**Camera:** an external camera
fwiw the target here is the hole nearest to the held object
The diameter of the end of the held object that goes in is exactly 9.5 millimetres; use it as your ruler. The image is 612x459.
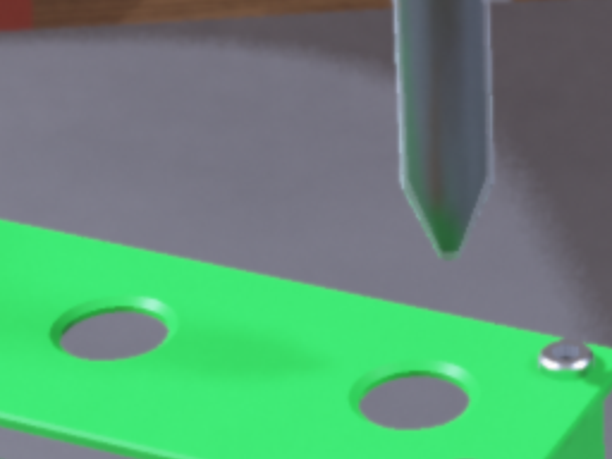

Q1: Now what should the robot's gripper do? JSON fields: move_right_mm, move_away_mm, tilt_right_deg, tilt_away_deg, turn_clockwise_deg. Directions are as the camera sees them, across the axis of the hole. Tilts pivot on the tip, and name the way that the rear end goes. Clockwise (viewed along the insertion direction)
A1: {"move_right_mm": -4.2, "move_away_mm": -1.4, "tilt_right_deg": 0, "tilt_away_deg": 0, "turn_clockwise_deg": 0}
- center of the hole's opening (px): (414, 394)
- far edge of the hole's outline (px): (413, 364)
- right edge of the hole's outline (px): (470, 391)
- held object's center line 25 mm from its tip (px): (442, 37)
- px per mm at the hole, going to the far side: 5.1
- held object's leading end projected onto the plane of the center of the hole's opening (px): (454, 384)
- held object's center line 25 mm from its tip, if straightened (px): (442, 37)
